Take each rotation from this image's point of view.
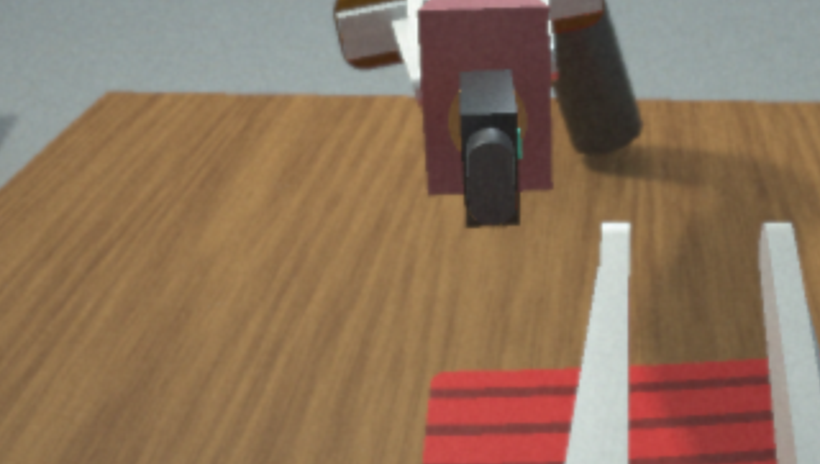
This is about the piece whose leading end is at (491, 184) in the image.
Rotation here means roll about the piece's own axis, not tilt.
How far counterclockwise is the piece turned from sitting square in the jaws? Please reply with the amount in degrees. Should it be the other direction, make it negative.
-8

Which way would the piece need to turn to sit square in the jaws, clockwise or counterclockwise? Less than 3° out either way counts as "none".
counterclockwise
